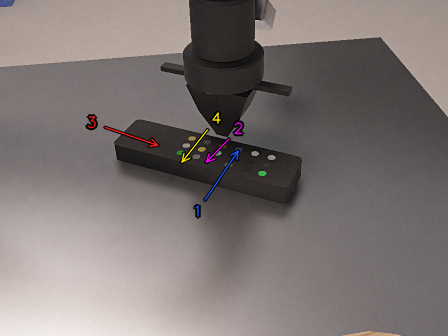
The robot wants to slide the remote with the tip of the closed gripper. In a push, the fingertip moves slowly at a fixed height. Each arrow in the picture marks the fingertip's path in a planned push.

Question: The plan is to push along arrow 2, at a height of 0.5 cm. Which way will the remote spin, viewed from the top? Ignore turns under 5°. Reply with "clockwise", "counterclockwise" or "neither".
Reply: neither
